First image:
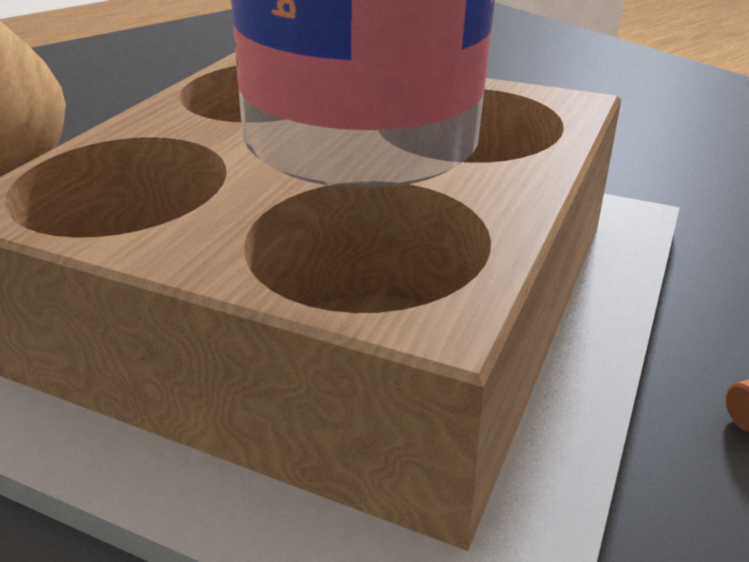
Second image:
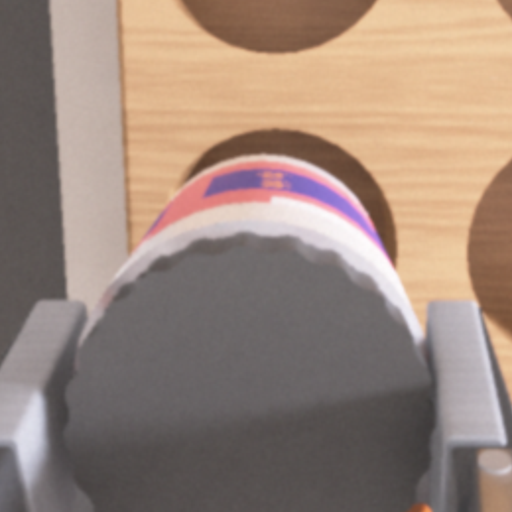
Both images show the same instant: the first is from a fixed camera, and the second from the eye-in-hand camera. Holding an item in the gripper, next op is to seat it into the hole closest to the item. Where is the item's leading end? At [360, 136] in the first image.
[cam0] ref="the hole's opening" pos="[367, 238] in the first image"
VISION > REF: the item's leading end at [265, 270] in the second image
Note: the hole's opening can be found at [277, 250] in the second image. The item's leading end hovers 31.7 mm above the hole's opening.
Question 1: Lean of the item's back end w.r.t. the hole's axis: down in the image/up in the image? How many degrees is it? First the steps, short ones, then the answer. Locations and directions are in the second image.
Leading end at [265, 270]
50 mm back along its center line: [261, 322]
If it were straight, that would be at [257, 312]
The difference has a component of 9.7 px down in the image
At about 4.67 px/mm, that's 9.7 / 4.67 = 2.1 mm
Its back end leans asin(2.1 / 50) = 2° that way, so its leading end points up in the image
Final answer: Down, 2°
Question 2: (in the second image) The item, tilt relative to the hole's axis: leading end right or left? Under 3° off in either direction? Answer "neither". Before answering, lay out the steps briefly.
Leading end at [265, 270]
50 mm back along its center line: [261, 322]
If it were straight, that would be at [257, 312]
The difference has a component of 3.6 px right
At about 4.81 px/mm, that's 3.6 / 4.81 = 0.7 mm
Its back end leans asin(0.7 / 50) = 1° that way, so its leading end points left
Final answer: neither
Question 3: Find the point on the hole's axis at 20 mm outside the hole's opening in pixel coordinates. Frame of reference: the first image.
[365, 174]
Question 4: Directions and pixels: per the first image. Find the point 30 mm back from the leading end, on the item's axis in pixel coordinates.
[362, 15]
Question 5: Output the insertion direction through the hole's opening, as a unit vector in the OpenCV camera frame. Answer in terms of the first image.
[0.02, 0.82, 0.58]
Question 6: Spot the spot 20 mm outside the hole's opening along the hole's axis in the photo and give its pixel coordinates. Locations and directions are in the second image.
[276, 262]
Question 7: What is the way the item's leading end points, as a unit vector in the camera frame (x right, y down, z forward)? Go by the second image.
[-0.07, -0.26, 0.96]
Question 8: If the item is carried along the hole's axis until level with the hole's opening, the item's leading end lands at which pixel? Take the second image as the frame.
[269, 251]
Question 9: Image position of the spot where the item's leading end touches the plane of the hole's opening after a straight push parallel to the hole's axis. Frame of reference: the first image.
[364, 242]
